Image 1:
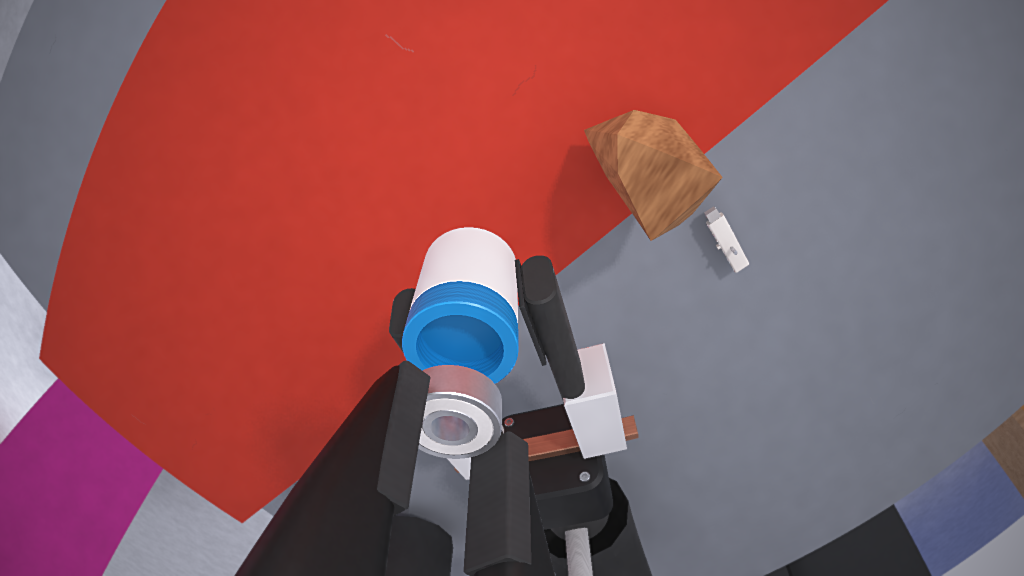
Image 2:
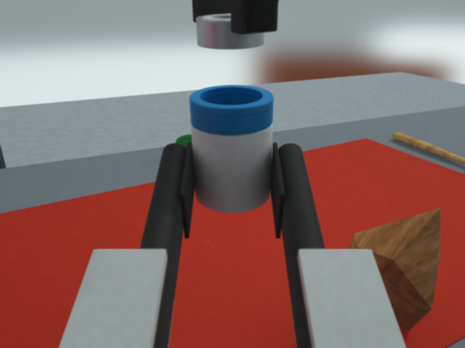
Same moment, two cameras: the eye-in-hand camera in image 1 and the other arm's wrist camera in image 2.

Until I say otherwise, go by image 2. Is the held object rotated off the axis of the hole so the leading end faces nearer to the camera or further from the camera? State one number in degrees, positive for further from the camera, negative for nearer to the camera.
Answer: 0
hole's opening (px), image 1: [459, 350]
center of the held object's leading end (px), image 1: [453, 401]
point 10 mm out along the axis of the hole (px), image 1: [456, 375]
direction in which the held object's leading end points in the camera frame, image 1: [0.00, -0.55, 0.84]
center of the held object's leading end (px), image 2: [230, 43]
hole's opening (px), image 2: [231, 95]
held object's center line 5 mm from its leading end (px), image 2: [230, 28]
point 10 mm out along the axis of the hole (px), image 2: [231, 68]
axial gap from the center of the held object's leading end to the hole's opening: 18.9 mm
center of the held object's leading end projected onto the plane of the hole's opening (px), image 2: [231, 95]
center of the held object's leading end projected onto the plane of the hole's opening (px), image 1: [459, 350]
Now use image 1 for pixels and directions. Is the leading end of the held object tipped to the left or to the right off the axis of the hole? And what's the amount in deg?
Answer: 0°
